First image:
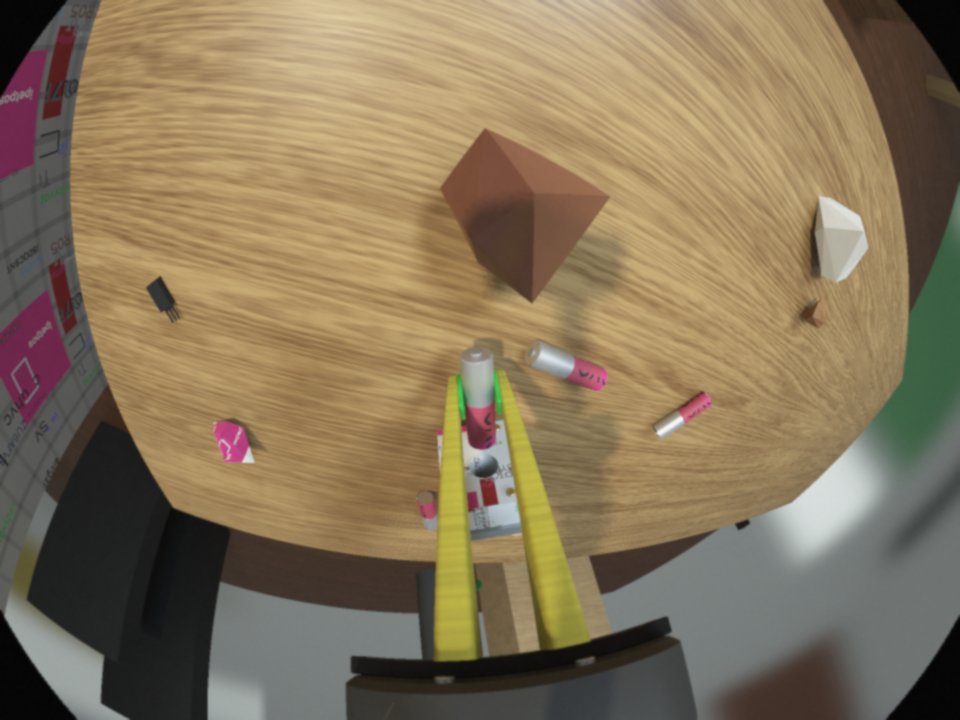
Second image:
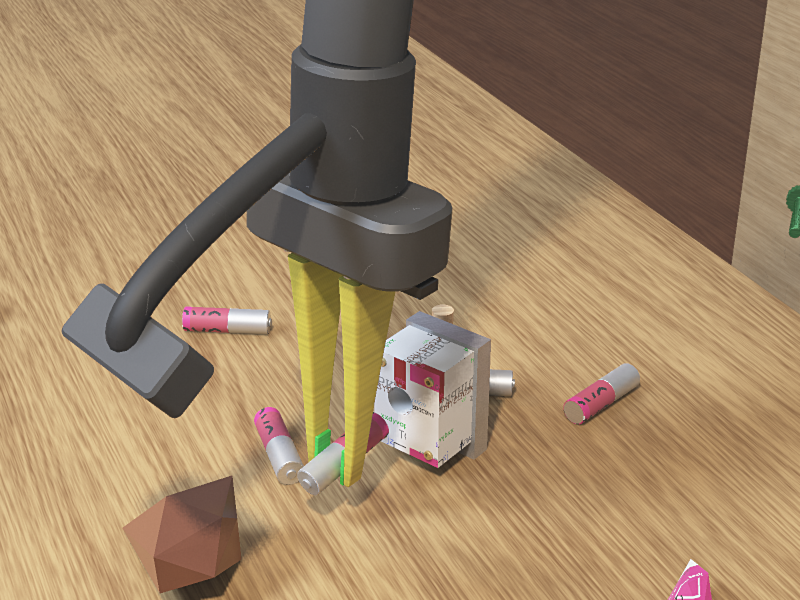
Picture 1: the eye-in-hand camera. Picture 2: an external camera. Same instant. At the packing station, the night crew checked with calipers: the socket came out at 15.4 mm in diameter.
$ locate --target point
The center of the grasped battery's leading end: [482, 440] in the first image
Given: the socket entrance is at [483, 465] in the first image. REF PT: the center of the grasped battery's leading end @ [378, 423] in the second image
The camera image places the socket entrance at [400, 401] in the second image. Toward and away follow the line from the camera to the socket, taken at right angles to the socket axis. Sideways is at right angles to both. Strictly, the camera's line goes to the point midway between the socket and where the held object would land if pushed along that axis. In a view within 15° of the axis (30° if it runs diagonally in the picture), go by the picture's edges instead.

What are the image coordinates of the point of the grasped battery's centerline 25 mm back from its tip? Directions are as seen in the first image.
[479, 401]

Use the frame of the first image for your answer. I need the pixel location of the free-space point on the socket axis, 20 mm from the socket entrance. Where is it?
[481, 443]

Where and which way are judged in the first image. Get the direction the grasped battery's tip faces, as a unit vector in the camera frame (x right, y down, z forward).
[0.05, 0.86, 0.50]

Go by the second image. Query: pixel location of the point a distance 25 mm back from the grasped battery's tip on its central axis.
[343, 452]

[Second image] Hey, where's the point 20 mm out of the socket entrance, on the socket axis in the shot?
[374, 419]

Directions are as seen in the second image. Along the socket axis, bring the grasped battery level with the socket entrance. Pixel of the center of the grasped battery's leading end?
[398, 409]

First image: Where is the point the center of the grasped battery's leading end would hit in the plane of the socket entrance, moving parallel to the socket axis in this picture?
[484, 457]

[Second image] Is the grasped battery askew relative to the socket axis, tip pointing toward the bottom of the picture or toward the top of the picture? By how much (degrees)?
Up, 4°

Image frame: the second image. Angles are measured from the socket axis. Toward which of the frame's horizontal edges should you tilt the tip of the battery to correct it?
Toward the bottom edge

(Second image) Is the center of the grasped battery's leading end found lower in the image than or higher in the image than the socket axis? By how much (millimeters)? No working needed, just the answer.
Lower, 2.8 mm

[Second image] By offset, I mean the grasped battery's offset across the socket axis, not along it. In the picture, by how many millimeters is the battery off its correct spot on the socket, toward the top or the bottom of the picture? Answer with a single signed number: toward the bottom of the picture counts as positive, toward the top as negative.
+2.8 mm

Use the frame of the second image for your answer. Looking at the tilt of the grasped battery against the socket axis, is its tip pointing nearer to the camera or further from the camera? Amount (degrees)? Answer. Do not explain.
Nearer, 7°

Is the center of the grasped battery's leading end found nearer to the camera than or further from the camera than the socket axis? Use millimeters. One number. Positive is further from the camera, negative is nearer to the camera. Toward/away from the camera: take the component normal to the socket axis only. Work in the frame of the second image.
4.3
